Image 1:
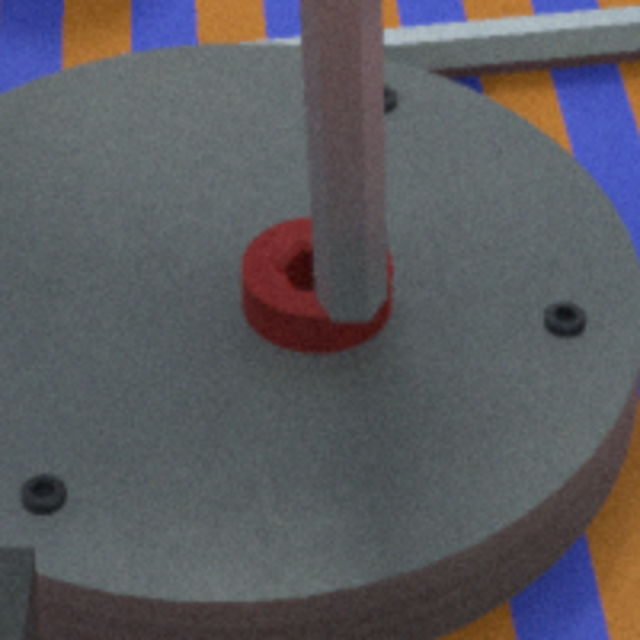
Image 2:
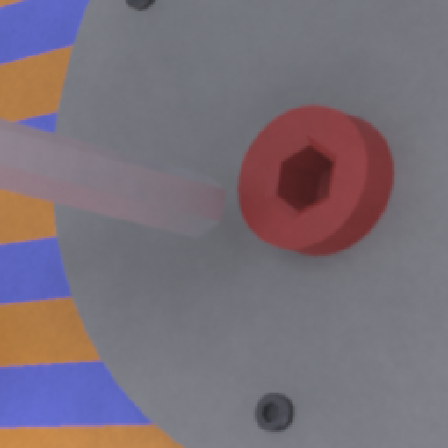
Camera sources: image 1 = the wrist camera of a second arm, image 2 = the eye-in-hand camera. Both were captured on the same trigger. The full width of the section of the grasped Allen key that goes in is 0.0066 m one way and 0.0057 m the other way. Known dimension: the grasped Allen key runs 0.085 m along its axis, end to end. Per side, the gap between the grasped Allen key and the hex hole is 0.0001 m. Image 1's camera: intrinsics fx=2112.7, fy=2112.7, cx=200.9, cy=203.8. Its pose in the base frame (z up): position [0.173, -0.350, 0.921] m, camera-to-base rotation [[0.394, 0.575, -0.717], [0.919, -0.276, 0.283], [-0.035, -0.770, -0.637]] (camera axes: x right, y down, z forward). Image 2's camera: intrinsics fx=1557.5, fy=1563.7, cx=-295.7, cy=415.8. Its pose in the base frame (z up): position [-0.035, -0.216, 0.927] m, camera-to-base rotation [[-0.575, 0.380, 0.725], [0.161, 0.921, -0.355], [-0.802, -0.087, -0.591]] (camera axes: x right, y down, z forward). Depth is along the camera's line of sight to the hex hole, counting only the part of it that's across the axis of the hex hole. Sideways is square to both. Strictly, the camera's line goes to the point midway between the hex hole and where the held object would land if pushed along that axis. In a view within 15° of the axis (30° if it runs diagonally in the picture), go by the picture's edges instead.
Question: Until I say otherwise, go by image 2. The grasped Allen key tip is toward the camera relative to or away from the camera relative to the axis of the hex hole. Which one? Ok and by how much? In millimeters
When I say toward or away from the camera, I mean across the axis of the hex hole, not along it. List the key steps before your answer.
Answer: Image 2: tip at (205, 207), hex hole at (299, 177)
Image 1: tip at (351, 299), hex hole at (316, 265)
Let g be the gap along the axis, d the offset away from image 2's camera, and s the offset downward in image 2
s ≈ 5.5 mm
In image 2 it looks 7.6 mm out along the axis: 0.58 g + 0.82 d - 0.02 s = 7.6
In image 1 it looks -3.2 mm out along the axis: 0.75 g - 0.63 d - 0.19 s = -3.2
Solving: g = 3.2 mm, d = 7.2 mm
Answer: 7.2 mm away
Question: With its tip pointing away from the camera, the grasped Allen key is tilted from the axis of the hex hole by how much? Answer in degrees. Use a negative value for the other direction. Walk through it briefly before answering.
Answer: If it were straight, the grasped Allen key would be seen about 38° from end-on
It's seen about 47° from end-on
Its tail end leans 47 - 38 = 9° away from the camera, so its tip points toward the camera
Answer: -9
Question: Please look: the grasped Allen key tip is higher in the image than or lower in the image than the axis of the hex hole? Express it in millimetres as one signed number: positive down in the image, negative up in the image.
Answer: 5.5
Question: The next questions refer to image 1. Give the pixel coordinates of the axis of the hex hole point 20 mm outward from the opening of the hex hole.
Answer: (316, 97)
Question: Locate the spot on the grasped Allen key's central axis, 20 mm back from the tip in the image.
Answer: (346, 151)
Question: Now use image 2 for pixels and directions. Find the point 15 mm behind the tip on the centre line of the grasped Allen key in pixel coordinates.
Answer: (95, 178)
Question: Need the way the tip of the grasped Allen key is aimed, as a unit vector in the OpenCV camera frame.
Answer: [0.88, 0.13, 0.46]
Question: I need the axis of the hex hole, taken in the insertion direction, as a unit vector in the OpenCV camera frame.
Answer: [0.80, 0.09, 0.59]
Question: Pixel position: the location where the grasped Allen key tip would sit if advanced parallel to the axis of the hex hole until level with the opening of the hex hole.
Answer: (224, 212)
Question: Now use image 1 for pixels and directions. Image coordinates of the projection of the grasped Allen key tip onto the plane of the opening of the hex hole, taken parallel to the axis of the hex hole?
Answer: (351, 325)
